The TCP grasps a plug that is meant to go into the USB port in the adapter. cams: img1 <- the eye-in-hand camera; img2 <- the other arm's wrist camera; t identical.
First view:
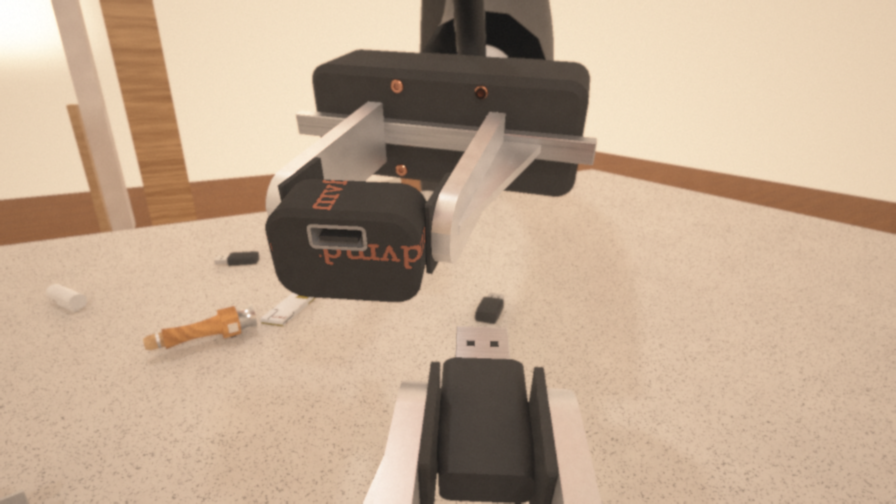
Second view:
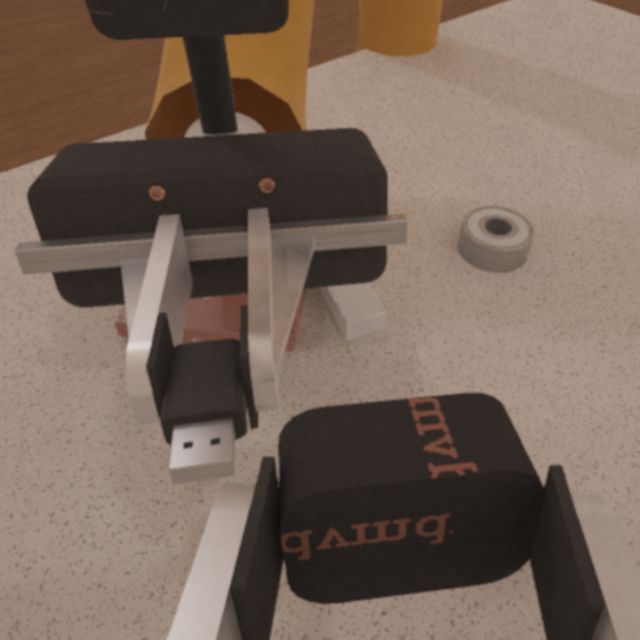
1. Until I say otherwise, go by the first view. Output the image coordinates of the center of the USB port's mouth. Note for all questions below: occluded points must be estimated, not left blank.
[337, 237]
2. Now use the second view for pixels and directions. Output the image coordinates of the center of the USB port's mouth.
[396, 422]
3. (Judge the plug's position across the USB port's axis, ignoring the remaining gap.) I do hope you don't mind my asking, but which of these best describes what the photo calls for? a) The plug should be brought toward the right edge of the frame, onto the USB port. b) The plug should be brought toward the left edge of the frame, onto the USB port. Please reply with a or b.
a
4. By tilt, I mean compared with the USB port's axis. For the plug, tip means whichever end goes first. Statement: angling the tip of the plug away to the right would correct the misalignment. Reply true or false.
false
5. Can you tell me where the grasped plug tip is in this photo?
[202, 473]
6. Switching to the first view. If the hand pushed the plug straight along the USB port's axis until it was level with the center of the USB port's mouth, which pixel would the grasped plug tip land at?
[482, 305]
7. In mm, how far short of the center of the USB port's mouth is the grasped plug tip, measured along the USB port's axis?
10.3 mm
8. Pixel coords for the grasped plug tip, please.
[481, 333]
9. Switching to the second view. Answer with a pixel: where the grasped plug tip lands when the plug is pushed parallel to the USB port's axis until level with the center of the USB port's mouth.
[197, 517]
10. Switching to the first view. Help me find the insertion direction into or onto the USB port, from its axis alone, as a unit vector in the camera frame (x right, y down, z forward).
[0.09, -0.55, 0.83]
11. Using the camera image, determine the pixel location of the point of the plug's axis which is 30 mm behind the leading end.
[484, 447]
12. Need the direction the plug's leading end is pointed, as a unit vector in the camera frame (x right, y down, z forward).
[0.04, -0.55, 0.83]
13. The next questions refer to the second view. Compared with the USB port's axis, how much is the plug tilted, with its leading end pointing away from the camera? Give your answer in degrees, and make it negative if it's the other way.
0.1
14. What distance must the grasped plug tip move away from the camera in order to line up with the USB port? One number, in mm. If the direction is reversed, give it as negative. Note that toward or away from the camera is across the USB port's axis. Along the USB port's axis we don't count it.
-19.6
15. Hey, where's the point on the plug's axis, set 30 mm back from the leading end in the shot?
[207, 374]
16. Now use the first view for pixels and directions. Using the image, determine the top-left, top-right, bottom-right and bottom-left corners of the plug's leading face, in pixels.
[456, 325], [507, 327], [506, 341], [456, 339]
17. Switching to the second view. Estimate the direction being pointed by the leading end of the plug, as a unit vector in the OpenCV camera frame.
[0.17, 0.55, -0.82]
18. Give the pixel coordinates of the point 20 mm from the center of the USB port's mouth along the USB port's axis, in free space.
[377, 350]
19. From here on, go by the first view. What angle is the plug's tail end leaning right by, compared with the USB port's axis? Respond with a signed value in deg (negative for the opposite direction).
2.4
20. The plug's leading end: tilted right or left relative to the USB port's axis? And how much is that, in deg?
left, 2.4°
